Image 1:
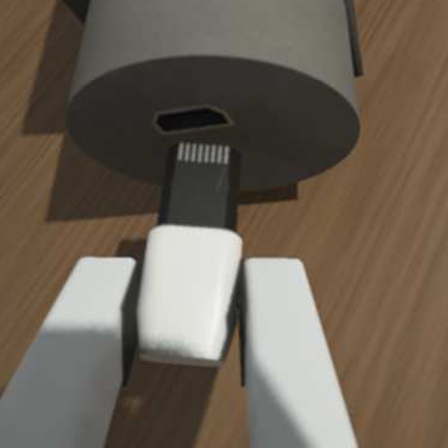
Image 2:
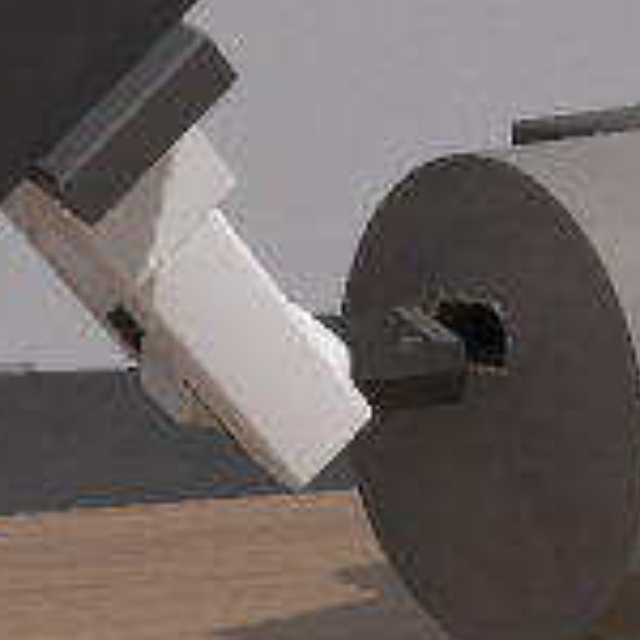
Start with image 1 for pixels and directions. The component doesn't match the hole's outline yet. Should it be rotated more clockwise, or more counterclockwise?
It should be rotated more counterclockwise.

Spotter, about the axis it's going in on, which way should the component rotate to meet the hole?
Counterclockwise

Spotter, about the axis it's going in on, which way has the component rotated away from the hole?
Clockwise

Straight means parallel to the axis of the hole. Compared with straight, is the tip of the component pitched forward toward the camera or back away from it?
The tip is pitched back away from the camera.

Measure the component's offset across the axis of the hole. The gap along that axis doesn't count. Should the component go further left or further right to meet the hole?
left

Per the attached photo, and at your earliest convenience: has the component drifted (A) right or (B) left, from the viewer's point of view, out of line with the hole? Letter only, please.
A

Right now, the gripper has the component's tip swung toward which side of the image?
Right

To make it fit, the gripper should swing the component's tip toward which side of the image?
Left

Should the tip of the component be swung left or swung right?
It should be swung left.
